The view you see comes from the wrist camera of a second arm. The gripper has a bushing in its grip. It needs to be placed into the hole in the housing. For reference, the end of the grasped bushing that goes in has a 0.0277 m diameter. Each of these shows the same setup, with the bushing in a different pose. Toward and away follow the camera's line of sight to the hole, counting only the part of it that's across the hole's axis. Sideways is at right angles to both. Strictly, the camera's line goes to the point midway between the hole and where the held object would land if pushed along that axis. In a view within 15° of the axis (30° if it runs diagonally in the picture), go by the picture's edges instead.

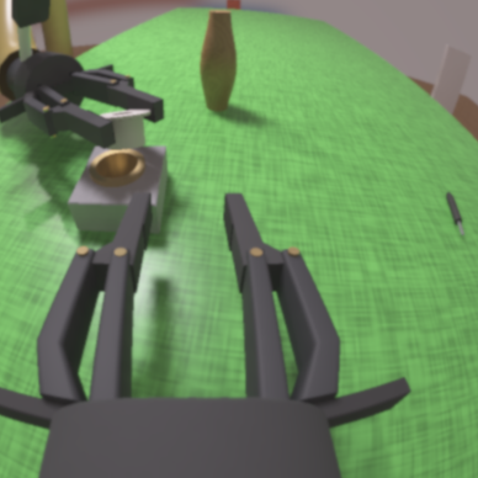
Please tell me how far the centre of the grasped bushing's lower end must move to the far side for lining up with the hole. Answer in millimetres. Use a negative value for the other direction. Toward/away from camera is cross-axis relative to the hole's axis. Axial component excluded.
-2.9
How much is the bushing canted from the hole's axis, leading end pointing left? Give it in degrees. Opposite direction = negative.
3
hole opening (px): (116, 164)
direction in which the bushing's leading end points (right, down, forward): [0.05, 0.93, 0.37]
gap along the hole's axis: 12.2 mm

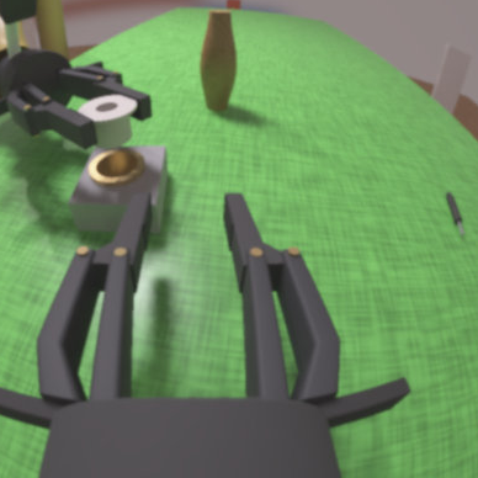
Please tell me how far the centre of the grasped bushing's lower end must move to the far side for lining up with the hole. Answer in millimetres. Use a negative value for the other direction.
0.0
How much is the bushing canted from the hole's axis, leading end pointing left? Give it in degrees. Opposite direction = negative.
0
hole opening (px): (116, 164)
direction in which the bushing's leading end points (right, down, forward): [0.01, 0.75, 0.66]
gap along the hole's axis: 22.0 mm

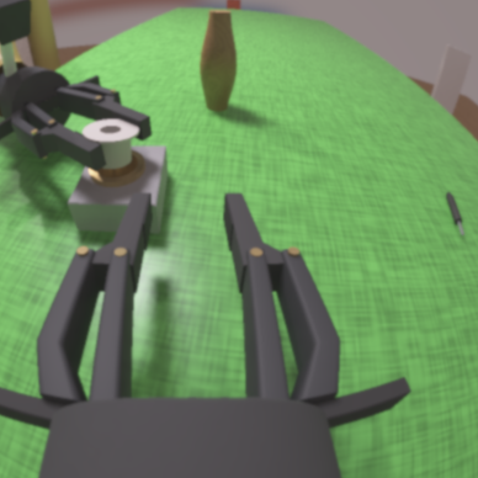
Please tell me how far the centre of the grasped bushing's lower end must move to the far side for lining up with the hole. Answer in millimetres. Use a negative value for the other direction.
-1.0
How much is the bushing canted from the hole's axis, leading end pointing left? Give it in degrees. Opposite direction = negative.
8
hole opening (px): (116, 164)
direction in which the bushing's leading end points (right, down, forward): [-0.09, 0.82, 0.56]
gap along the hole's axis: 4.6 mm

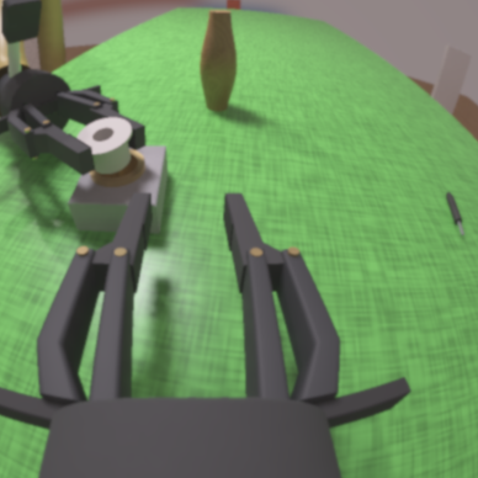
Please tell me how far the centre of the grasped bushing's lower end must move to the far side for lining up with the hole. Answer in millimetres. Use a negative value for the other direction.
0.3
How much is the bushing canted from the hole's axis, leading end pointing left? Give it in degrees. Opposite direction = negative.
-6
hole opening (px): (116, 164)
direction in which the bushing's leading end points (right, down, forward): [0.07, 0.65, 0.75]
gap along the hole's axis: 5.0 mm

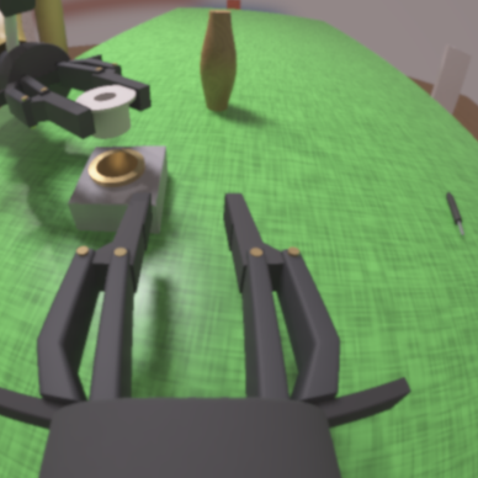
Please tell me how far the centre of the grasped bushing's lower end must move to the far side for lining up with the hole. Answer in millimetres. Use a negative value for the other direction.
0.0
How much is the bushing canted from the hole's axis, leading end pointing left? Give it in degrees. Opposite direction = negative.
0
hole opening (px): (116, 164)
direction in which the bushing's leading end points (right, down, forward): [0.01, 0.75, 0.66]
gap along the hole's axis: 29.1 mm

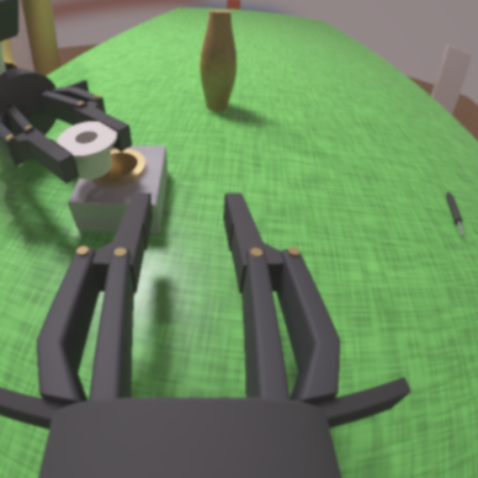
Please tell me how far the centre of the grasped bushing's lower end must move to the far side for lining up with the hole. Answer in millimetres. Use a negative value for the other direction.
8.9
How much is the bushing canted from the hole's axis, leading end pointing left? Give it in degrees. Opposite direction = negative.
2
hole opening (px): (116, 164)
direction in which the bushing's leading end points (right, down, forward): [-0.05, 0.72, 0.69]
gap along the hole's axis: 9.6 mm

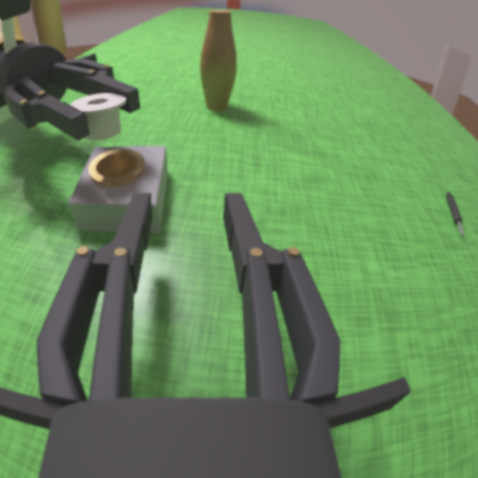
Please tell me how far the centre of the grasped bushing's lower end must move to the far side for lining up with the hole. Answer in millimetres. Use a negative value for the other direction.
-10.4
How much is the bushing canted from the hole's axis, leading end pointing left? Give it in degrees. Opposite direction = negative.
2
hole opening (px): (116, 164)
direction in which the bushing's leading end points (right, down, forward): [0.00, 0.82, 0.57]
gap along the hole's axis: 22.0 mm

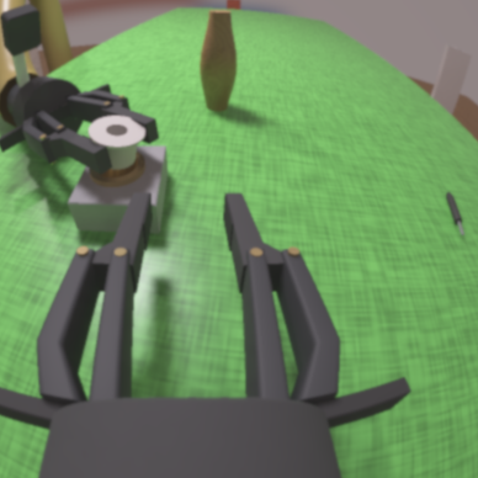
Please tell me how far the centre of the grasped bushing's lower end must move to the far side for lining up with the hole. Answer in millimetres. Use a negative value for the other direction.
-2.5
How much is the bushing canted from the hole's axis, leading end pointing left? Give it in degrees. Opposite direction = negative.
10
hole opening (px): (116, 164)
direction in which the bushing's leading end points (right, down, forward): [-0.18, 0.71, 0.67]
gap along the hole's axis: 4.7 mm
